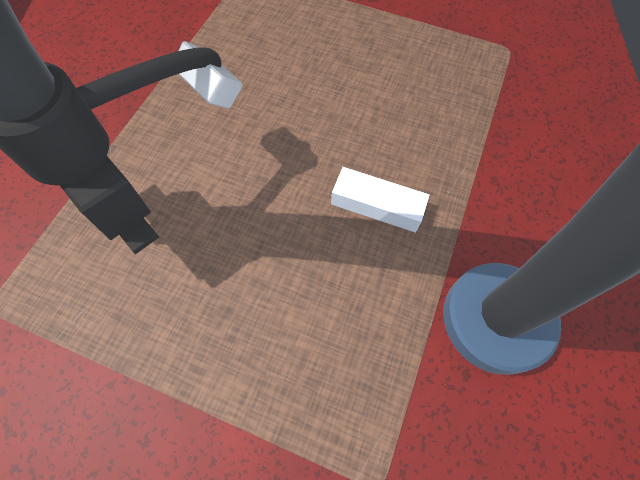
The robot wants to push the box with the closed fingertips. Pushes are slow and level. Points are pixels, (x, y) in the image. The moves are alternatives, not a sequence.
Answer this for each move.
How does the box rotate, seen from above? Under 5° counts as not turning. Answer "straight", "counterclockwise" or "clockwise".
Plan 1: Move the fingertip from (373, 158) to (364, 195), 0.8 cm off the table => counterclockwise
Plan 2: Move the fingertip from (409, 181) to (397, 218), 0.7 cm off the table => clockwise
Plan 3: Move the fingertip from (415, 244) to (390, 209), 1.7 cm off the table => counterclockwise
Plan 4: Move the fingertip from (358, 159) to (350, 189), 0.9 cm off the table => counterclockwise
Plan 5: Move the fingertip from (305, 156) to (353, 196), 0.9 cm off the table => counterclockwise
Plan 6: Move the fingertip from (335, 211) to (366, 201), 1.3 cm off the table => clockwise
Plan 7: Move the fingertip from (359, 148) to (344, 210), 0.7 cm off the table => counterclockwise
